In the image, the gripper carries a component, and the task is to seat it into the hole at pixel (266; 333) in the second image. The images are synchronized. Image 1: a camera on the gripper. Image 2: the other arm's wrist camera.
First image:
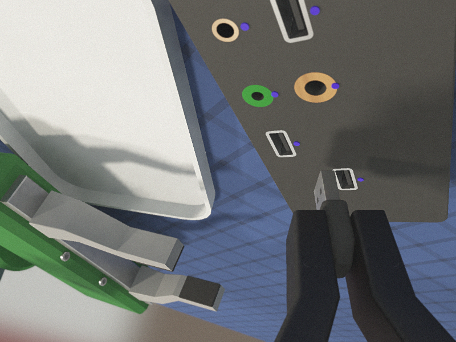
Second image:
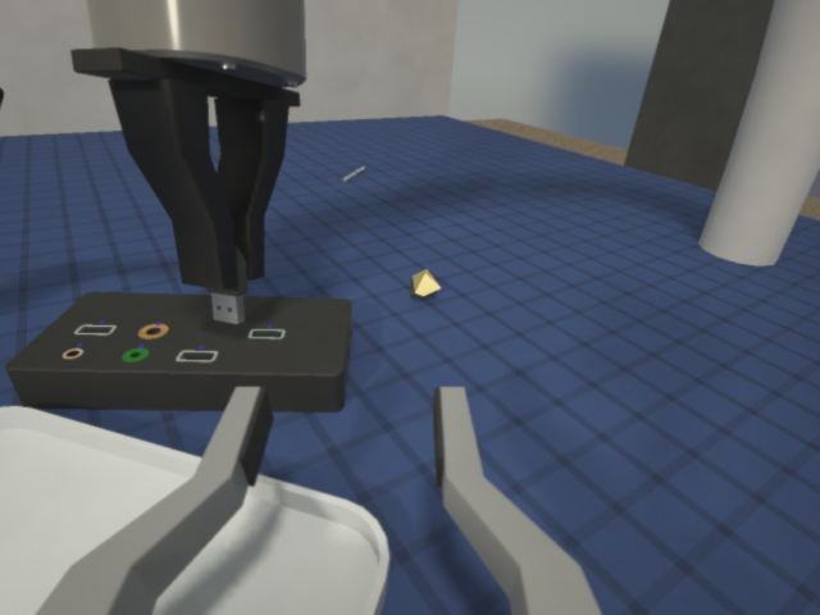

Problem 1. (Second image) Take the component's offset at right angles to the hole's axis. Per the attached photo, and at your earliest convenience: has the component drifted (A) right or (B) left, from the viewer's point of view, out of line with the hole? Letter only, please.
B
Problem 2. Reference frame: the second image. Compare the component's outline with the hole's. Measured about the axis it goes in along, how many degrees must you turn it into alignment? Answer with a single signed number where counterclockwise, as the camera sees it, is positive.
+23 degrees
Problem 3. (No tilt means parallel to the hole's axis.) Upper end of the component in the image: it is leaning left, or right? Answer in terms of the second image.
right
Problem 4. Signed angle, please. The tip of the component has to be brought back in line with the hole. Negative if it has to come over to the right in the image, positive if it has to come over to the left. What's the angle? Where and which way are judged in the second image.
-4°
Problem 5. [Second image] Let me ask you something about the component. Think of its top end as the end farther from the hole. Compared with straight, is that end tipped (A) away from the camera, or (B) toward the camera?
A
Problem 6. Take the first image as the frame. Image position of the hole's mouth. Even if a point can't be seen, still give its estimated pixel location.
[345, 179]
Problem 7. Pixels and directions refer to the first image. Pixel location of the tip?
[323, 181]
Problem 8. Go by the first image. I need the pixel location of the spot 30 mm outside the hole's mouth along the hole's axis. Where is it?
[340, 259]
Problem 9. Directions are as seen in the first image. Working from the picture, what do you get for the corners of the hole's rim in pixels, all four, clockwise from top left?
[334, 170], [349, 169], [354, 188], [341, 188]
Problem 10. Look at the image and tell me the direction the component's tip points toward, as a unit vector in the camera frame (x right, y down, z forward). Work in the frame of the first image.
[0.00, -0.80, 0.59]
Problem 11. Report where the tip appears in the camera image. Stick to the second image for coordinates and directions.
[229, 320]
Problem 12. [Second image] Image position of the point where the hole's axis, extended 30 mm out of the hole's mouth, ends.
[259, 270]
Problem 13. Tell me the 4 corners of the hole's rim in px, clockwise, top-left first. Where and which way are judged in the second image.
[253, 330], [282, 331], [280, 337], [250, 336]
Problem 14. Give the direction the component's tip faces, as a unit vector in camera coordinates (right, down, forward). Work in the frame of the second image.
[-0.04, 0.95, 0.30]
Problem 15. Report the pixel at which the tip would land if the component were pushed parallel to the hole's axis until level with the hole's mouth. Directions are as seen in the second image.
[232, 338]
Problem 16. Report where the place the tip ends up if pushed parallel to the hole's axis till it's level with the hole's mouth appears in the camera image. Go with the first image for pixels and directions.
[325, 158]
